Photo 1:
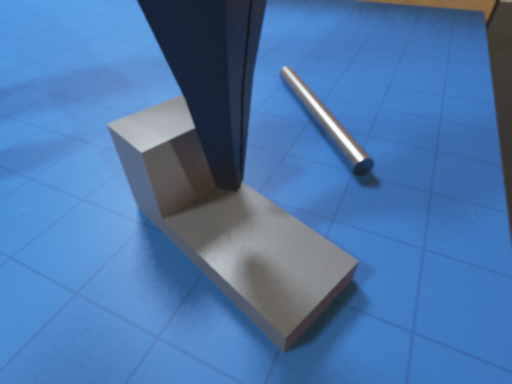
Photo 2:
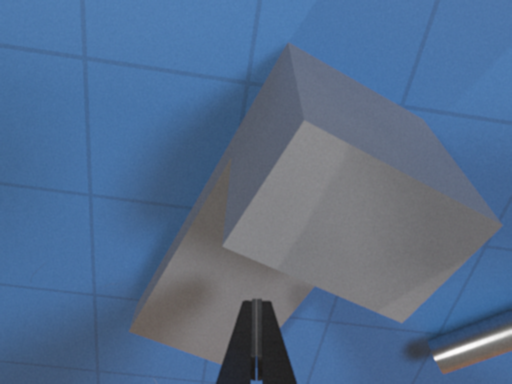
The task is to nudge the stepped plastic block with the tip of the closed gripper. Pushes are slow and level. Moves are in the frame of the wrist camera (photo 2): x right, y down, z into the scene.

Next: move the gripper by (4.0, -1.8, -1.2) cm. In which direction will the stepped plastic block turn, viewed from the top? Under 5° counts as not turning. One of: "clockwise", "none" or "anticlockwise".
anticlockwise

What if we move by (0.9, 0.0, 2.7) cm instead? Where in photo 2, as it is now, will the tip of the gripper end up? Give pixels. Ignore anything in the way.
(281, 292)

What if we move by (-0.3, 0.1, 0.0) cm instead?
(246, 311)

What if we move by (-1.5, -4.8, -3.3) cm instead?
(199, 157)

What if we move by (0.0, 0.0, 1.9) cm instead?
(256, 297)
